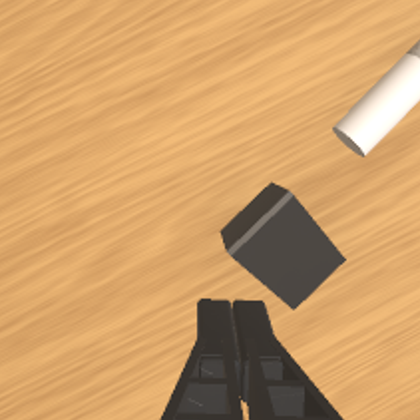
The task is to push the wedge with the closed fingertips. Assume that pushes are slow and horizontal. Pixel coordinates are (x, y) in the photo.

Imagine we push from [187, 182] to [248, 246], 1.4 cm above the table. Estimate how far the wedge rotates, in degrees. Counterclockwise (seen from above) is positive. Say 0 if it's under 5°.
42
